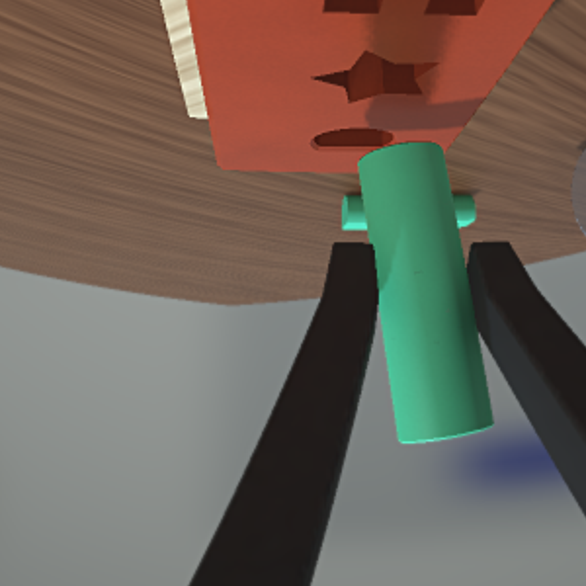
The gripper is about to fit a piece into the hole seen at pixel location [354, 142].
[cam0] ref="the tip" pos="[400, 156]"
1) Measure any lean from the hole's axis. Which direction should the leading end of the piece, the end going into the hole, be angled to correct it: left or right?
right
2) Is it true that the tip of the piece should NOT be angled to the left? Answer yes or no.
yes
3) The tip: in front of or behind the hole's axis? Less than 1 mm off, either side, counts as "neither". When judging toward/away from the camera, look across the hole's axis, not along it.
In front
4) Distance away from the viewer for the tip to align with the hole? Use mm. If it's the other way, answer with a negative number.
11.7
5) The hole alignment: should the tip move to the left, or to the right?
Left
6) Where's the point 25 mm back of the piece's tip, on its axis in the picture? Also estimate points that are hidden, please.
[419, 268]
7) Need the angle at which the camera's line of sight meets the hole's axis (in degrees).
71°
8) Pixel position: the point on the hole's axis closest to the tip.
[354, 173]
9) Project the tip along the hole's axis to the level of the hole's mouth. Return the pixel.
[398, 123]
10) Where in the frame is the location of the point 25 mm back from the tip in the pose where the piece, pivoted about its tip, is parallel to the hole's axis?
[406, 270]
